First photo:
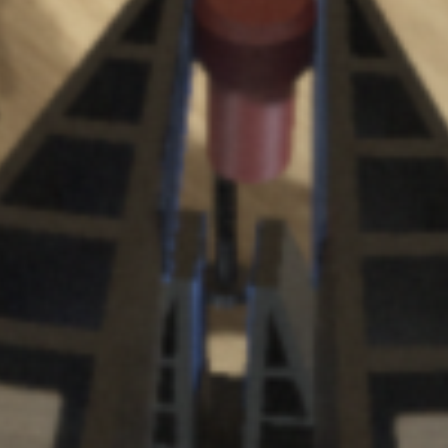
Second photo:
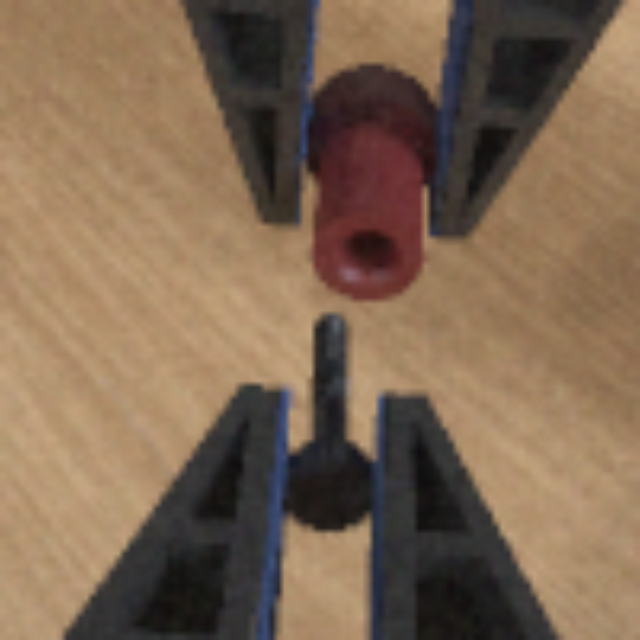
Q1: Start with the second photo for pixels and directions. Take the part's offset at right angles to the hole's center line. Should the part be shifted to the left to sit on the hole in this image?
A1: No
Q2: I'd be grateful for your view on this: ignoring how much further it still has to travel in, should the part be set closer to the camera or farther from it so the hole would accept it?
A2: closer
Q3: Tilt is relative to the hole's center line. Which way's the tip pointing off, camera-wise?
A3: Away from the camera.
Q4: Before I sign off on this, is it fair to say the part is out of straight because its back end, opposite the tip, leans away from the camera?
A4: No
